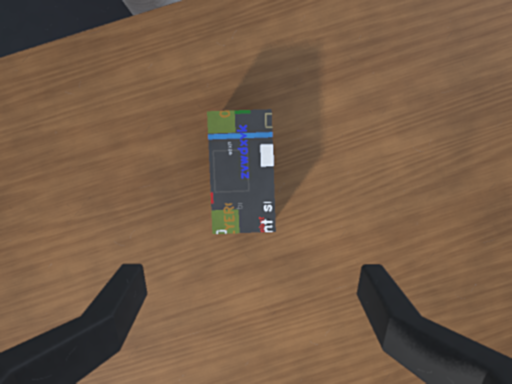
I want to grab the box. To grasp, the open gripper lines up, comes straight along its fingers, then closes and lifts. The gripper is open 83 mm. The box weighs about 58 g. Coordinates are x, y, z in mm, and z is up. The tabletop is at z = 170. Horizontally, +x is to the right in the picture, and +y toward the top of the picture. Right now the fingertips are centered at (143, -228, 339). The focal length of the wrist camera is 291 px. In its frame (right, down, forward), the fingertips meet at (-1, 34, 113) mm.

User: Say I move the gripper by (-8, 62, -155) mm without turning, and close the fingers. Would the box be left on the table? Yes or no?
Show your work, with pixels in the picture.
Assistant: Open fingertips: (198, 154) and (289, 155)
Their height above the table: 14 mm
Way in: clear.
The fingers overlap it by 37 mm from their tips.
Width at the pads: 51 mm
Once gripped, the pads press on it head-on.
Weight: about 58 g
Center of mass: (242, 172)
The pads can hold that.
Answer: No

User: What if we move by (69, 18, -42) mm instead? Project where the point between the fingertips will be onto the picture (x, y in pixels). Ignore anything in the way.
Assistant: (382, 220)

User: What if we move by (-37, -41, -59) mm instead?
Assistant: (190, 314)
